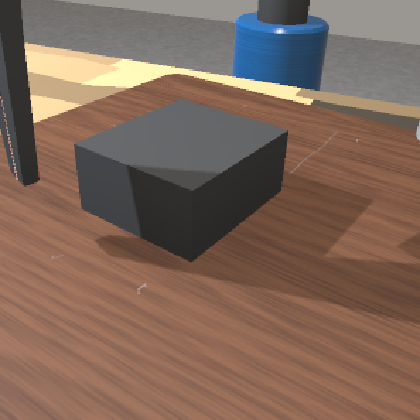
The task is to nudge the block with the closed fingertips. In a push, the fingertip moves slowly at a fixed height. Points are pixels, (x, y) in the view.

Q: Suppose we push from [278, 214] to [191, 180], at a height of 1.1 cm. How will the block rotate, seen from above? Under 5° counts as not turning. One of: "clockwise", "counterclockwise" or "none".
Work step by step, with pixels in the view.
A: In the view, it goes mostly left.
The center of mass is at [185, 169]. Projected to the push's height, it's at [185, 178].
The push's line passes through the center of mass.
Pushing left, through the center of mass, slides it with almost no turn.
Answer: none
